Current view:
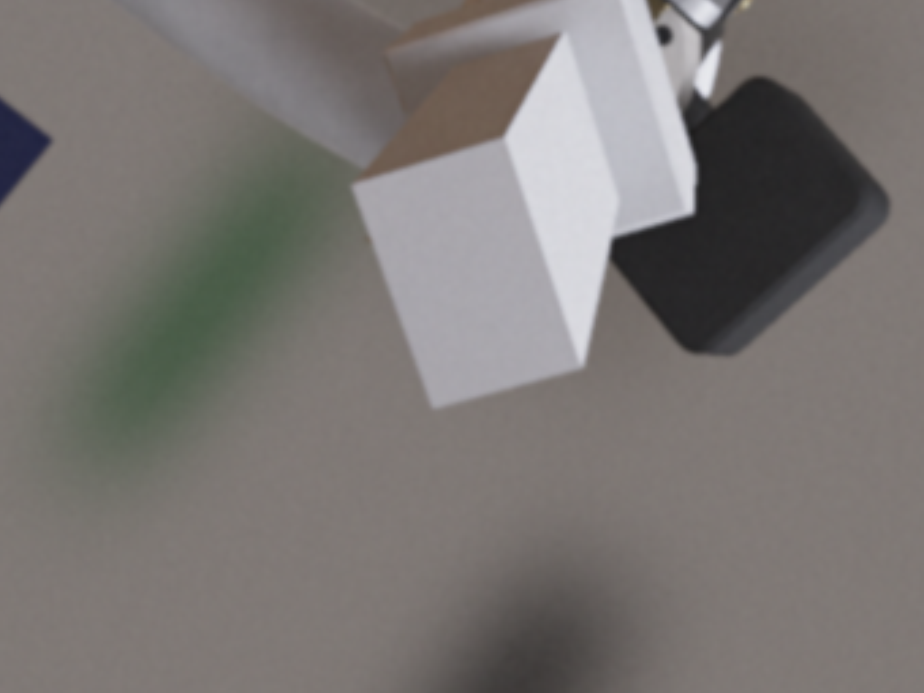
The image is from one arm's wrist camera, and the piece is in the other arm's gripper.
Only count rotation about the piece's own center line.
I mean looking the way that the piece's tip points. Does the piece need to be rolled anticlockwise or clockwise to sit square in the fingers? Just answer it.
Clockwise
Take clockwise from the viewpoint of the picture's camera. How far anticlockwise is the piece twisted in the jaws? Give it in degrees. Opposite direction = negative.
-30
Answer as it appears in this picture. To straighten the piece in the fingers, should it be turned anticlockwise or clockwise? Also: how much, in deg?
30° anticlockwise
